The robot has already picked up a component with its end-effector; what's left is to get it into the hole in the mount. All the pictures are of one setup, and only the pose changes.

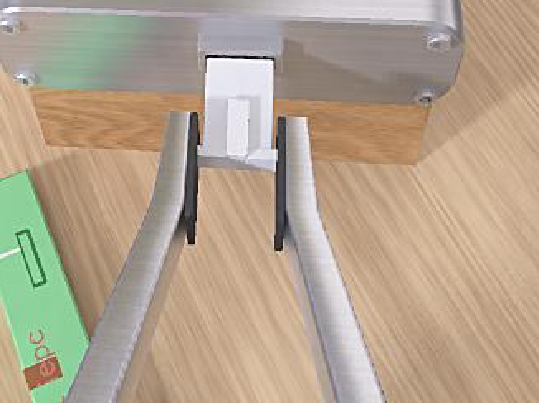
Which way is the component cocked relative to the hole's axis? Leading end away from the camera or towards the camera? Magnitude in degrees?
0°
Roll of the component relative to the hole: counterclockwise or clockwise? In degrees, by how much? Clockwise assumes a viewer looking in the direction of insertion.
0°
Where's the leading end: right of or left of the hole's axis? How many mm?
0.0 mm
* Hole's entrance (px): (240, 62)

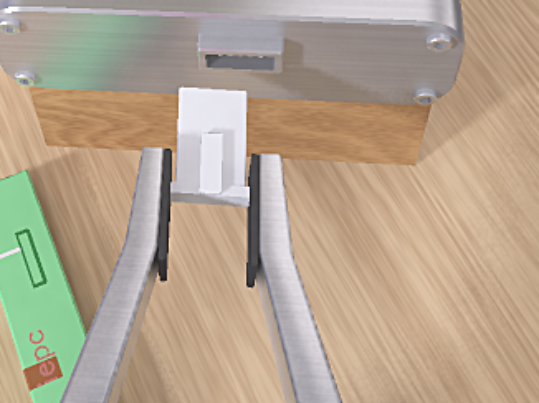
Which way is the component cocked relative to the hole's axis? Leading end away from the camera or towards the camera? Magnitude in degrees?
Towards, 4°
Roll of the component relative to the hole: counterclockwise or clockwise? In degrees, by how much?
Clockwise, 4°
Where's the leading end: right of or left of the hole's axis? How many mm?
Left, 5.1 mm
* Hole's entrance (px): (240, 62)

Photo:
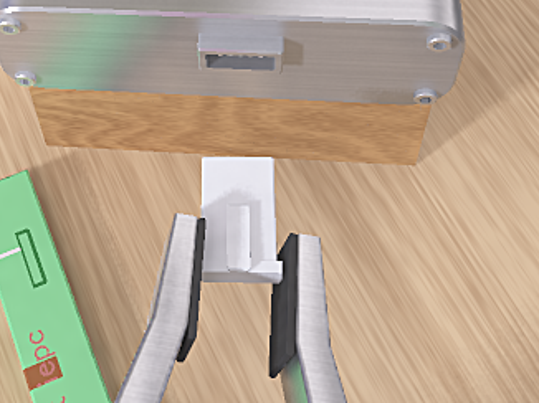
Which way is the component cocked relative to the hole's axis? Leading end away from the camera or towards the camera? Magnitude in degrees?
0°
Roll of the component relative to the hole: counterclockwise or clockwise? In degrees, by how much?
Counterclockwise, 1°
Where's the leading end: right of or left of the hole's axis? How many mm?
Right, 0.2 mm
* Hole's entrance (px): (240, 62)

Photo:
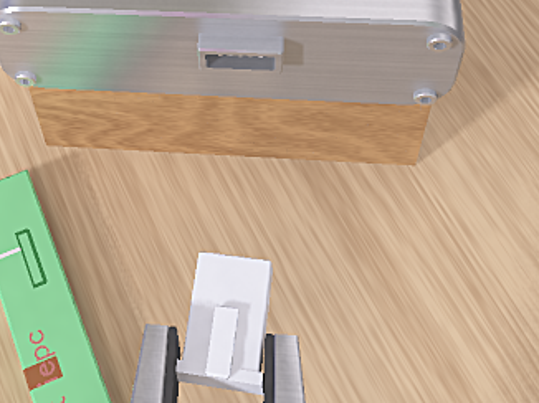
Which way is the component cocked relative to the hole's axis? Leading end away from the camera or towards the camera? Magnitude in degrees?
Away, 1°
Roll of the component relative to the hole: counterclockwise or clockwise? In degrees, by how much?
Counterclockwise, 4°
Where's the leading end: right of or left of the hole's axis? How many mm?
Right, 0.5 mm
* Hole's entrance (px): (240, 62)

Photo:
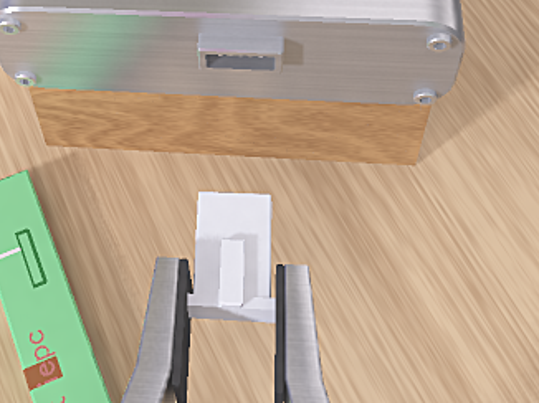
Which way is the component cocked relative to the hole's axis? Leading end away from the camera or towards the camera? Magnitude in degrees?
Away, 5°
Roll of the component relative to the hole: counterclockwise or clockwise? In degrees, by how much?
Counterclockwise, 1°
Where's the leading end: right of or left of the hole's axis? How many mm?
Left, 0.1 mm
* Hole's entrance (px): (240, 62)

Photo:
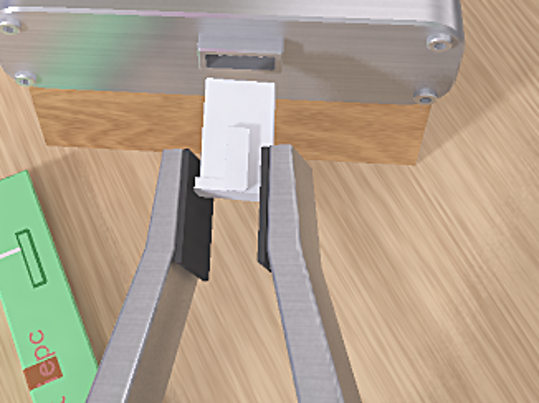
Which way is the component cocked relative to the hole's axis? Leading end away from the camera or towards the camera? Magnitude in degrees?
Towards, 8°
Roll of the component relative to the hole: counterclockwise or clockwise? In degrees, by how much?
Clockwise, 2°
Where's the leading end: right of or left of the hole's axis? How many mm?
Right, 0.2 mm
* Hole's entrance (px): (240, 62)

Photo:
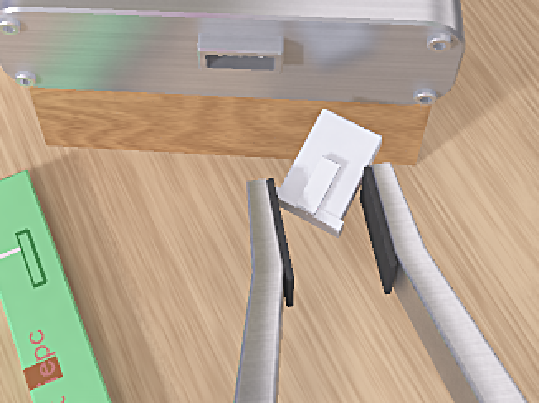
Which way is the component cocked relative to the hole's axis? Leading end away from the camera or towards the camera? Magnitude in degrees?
Towards, 6°
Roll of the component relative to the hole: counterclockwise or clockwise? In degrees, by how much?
Counterclockwise, 1°
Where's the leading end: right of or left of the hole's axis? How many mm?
Right, 22.2 mm
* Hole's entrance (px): (240, 62)

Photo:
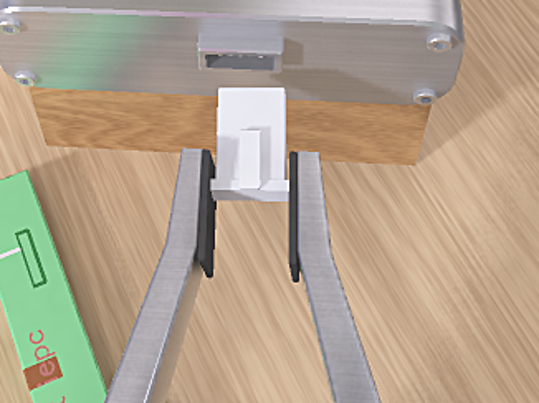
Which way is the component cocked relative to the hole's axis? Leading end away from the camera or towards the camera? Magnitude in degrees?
Towards, 2°
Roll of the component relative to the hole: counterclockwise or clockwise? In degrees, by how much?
Counterclockwise, 5°
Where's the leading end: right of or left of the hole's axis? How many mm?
Right, 2.5 mm
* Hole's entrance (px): (240, 62)
